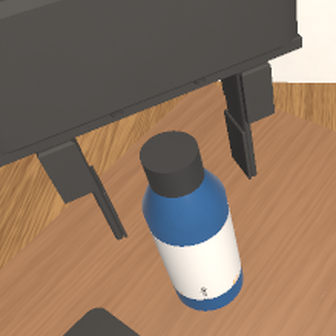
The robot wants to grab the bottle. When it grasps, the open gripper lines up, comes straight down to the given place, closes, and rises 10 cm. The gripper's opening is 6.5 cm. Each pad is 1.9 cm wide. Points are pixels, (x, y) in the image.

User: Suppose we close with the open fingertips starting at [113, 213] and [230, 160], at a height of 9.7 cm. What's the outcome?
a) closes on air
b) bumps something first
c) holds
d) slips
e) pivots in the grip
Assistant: c
